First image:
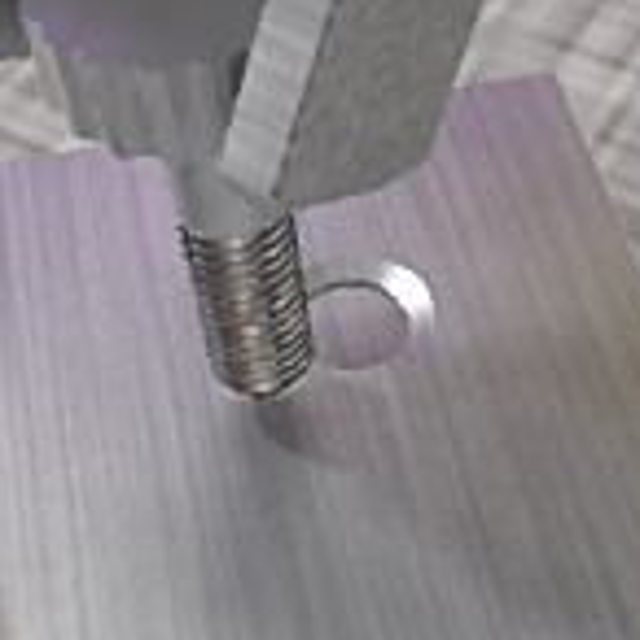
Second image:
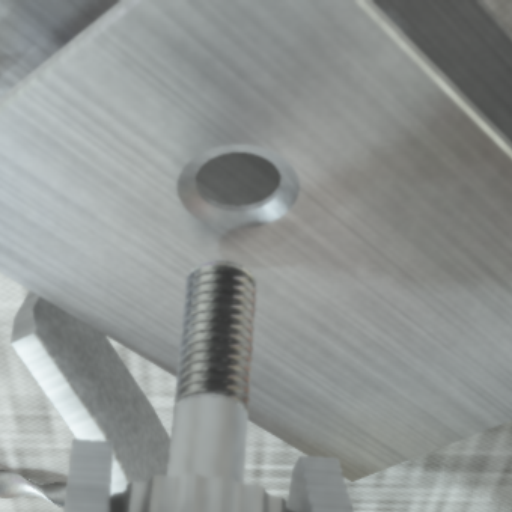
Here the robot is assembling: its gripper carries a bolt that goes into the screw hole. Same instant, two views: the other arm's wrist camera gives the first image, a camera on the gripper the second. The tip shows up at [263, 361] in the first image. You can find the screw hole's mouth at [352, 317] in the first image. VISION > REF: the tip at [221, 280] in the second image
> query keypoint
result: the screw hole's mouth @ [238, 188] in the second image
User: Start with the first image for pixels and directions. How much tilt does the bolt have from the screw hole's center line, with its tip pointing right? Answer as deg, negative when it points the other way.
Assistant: +3

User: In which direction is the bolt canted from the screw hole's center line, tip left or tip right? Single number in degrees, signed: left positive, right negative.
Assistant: -3

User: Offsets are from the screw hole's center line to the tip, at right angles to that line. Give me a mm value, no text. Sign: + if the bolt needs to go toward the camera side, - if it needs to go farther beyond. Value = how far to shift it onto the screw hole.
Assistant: -7.3

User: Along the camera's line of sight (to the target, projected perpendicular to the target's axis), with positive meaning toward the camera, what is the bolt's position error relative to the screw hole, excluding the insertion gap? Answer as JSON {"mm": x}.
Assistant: {"mm": 7.3}

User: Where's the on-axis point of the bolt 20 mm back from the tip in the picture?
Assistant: [225, 168]

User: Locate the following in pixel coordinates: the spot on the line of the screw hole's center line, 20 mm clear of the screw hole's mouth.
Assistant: [346, 136]

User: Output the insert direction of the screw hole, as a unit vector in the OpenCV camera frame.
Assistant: [0.02, 0.62, 0.79]

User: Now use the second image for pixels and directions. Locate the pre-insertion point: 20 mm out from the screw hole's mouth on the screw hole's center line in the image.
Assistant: [237, 341]

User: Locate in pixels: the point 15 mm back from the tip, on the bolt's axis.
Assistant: [212, 393]

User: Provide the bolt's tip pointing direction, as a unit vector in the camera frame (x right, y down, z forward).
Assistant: [0.08, -0.85, 0.52]

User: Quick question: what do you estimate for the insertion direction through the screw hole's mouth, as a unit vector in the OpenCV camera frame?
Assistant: [0.03, -0.85, 0.53]

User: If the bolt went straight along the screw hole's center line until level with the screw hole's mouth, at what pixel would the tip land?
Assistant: [222, 248]

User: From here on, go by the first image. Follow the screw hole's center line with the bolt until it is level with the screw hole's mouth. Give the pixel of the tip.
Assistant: [267, 397]
